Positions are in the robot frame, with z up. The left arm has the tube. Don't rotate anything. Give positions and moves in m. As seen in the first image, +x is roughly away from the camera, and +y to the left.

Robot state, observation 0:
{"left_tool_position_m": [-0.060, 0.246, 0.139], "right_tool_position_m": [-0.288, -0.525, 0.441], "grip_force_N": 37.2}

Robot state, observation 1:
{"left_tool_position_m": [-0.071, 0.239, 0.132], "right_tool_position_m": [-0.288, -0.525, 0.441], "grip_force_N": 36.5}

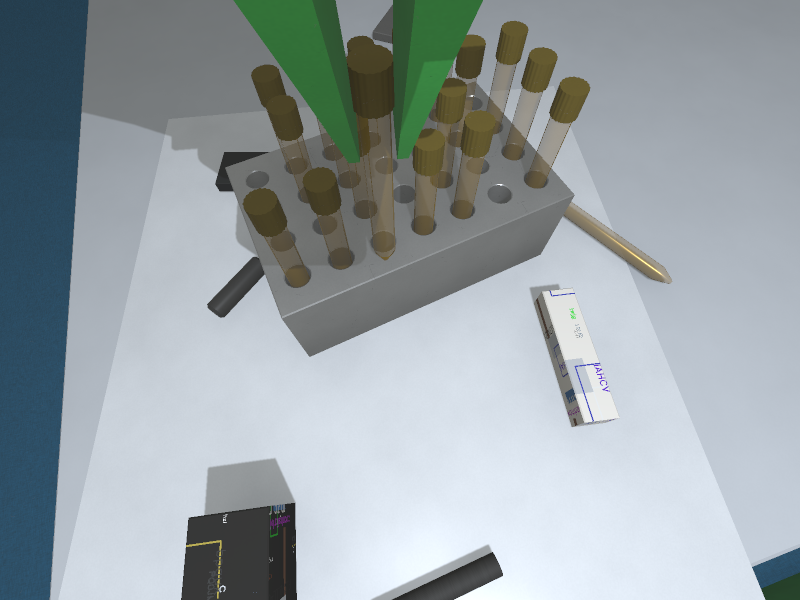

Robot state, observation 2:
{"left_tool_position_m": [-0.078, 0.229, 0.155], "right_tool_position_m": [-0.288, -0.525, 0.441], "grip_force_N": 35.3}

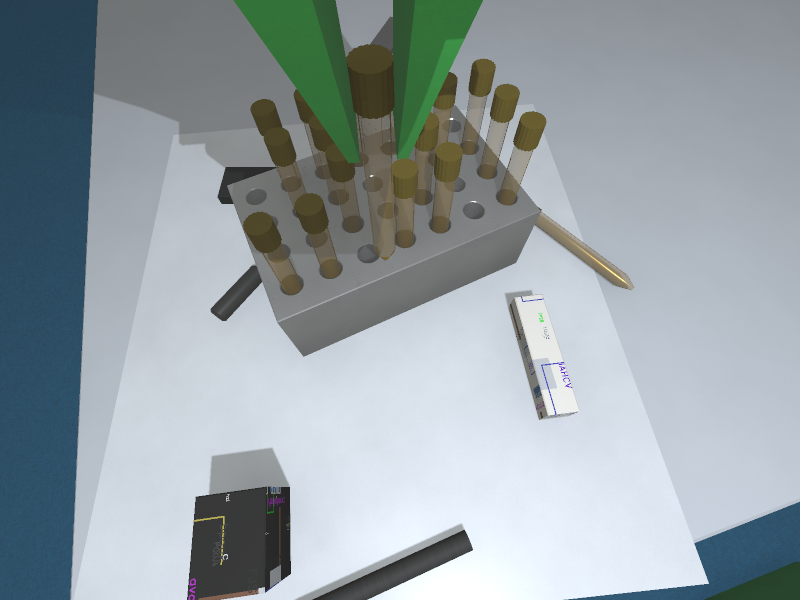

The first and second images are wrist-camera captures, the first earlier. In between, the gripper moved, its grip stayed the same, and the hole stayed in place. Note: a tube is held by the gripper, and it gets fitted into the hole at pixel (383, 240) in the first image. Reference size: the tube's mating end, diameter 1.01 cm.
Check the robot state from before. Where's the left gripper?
[-0.078, 0.229, 0.155]
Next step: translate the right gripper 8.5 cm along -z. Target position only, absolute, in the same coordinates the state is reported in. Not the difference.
[-0.288, -0.525, 0.356]
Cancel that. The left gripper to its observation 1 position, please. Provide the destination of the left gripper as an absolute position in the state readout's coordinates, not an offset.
[-0.071, 0.239, 0.132]
